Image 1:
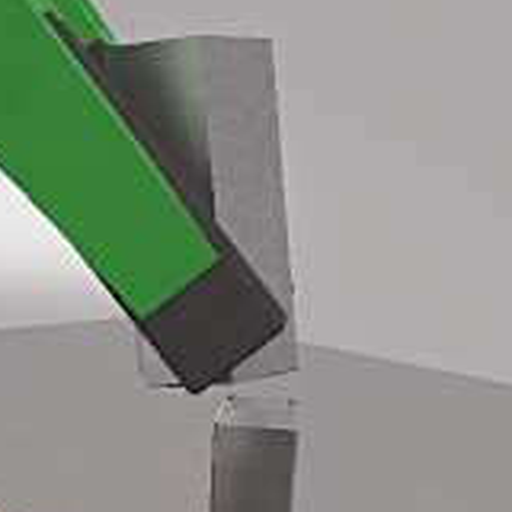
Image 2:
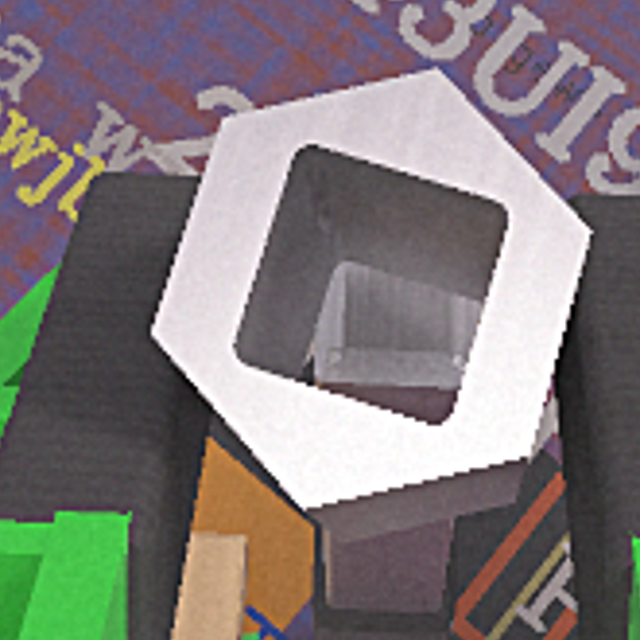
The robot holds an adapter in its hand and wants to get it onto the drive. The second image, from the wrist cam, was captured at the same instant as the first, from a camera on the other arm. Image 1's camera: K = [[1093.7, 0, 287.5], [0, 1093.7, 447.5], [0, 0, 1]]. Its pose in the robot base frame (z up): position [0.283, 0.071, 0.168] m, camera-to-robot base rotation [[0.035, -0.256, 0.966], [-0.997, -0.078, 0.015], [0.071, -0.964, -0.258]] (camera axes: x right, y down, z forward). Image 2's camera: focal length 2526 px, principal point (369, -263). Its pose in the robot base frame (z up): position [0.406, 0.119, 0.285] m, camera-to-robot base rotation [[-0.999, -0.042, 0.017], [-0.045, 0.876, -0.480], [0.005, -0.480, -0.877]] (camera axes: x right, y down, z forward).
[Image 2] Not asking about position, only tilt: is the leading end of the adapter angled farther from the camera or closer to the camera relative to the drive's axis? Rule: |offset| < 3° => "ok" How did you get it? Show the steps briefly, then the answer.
If it were straight, the adapter would be seen about 15° from end-on
It's seen about 6° from end-on
Its top leans 15 - 6 = 9° closer to the camera, so its leading end points farther from the camera
Answer: farther

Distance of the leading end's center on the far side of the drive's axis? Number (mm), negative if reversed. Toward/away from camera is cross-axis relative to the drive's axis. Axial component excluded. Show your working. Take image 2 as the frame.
Image 2: leading end at (394, 369), drive at (398, 296)
Image 1: leading end at (217, 373), drive at (259, 403)
Let g be the gap along the axis, d the offset away from image 2's camera, and s the offset to the right in image 2
s ≈ 0.0 mm
In image 2 it looks -4.0 mm out along the axis: 0.28 g + 0.96 d = -4.0
In image 1 it looks 3.2 mm out along the axis: 0.98 g - 0.01 d - 0.22 s = 3.2
Solving: g = 3.2 mm, d = -5.1 mm
Answer: -5.1

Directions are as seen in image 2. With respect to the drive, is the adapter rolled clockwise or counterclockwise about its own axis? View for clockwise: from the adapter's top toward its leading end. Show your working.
Across its leading end, its midline runs from (252, 323) to (539, 415)
Matched to the drive, that would run from (245, 363) to (545, 375)
So it's rolled about 15° clockwise
Answer: clockwise

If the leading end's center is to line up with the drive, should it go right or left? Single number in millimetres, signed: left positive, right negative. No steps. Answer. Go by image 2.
0.0

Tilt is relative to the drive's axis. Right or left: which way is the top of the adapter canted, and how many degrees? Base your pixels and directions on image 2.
Left, 2 degrees
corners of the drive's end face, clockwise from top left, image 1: (228, 394), (294, 399), (292, 414), (222, 408)
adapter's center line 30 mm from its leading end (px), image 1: (190, 99)
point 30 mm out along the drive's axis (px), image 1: (277, 132)
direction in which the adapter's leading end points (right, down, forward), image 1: [0.08, 0.97, 0.22]
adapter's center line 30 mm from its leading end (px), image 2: (376, 298)
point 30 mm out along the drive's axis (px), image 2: (408, 115)
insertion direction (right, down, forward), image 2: [0.00, 0.48, 0.88]
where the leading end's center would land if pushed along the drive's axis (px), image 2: (394, 383)
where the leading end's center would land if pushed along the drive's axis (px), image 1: (215, 400)
